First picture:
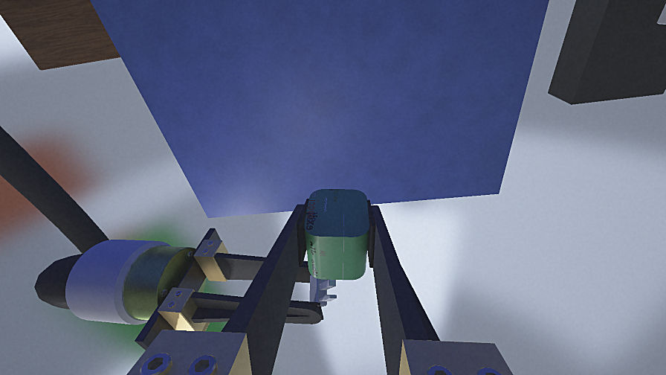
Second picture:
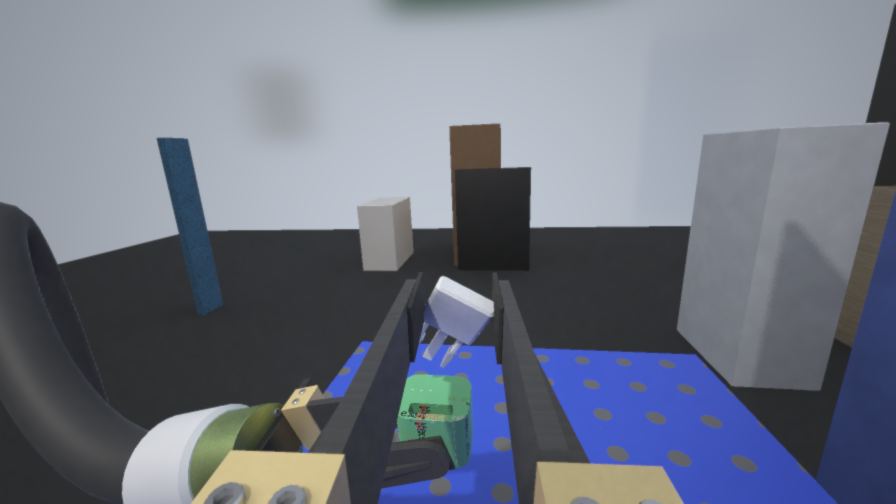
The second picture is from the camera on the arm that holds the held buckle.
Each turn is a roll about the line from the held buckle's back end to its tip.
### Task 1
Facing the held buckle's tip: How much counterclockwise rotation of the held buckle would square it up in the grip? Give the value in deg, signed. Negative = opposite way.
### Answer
-17
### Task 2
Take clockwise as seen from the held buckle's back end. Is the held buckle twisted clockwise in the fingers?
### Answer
Yes
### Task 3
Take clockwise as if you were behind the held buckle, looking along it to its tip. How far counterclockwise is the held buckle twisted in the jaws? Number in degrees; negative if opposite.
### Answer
-17
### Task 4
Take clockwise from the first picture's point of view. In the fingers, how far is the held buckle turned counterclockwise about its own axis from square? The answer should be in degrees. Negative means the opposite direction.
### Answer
+17
